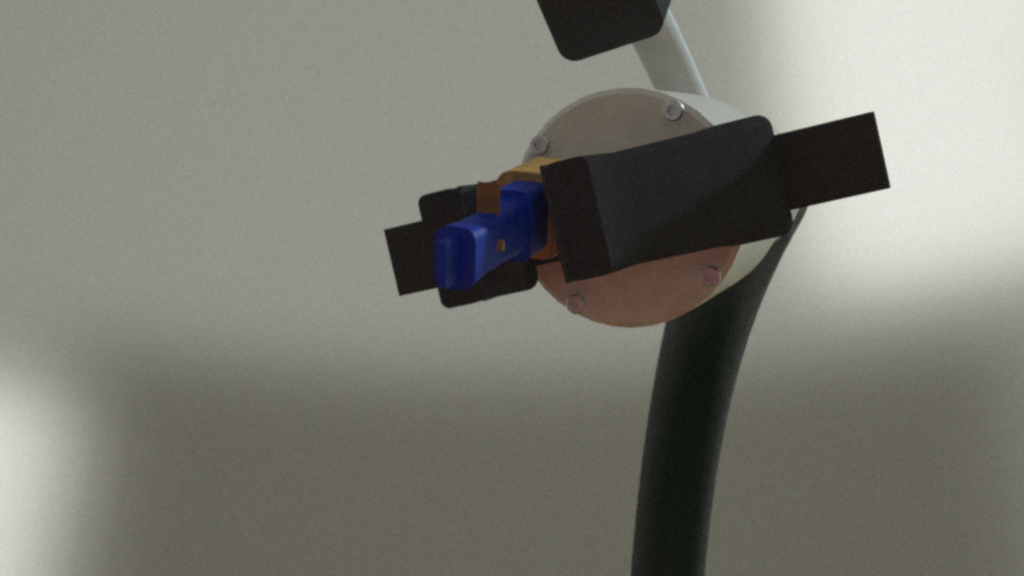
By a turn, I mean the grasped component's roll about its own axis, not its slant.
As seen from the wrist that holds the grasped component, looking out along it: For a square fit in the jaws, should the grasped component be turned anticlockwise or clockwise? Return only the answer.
Clockwise
